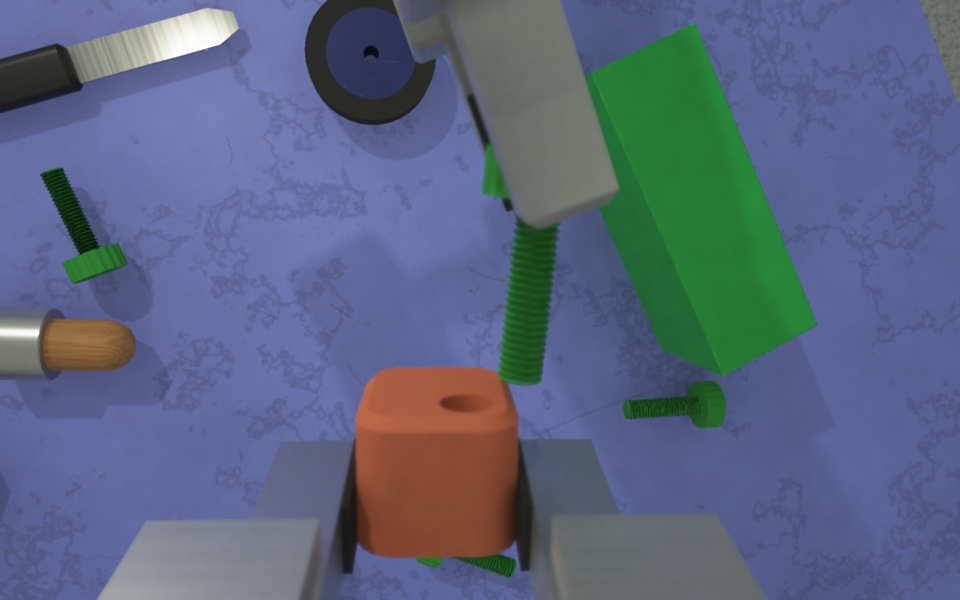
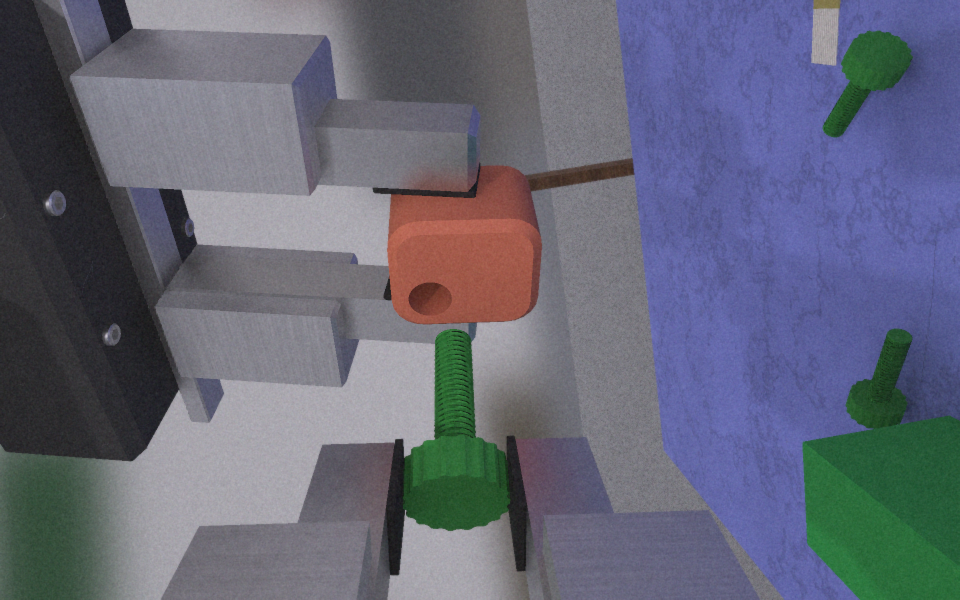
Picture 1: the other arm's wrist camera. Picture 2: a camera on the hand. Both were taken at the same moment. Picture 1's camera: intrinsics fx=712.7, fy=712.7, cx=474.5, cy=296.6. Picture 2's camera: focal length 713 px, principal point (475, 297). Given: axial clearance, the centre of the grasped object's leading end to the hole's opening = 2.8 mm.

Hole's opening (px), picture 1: (466, 403)
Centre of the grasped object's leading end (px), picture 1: (519, 378)
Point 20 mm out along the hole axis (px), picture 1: (467, 284)
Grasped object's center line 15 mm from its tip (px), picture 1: (529, 293)
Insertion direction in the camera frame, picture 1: [-0.01, 0.98, 0.19]
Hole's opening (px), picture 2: (430, 299)
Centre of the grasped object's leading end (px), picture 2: (453, 340)
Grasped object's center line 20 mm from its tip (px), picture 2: (454, 416)
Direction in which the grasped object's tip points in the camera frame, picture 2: [-0.04, -0.70, 0.72]
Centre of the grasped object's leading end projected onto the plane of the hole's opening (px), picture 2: (452, 331)
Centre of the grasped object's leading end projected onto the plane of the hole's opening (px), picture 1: (519, 394)

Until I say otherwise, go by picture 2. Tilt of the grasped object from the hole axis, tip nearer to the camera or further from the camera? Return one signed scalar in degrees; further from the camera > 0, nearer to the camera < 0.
-4.8

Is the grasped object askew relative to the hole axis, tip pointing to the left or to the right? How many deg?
Right, 0.9 degrees

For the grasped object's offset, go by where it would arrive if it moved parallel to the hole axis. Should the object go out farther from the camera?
No

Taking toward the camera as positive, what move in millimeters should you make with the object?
9.3 mm

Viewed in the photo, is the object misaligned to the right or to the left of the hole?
Right

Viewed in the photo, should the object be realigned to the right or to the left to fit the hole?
Left

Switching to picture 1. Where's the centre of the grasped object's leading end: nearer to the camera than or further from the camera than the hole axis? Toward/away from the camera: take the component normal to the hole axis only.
Further

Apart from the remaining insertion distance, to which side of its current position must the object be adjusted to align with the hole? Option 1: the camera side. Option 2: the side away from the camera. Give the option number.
1
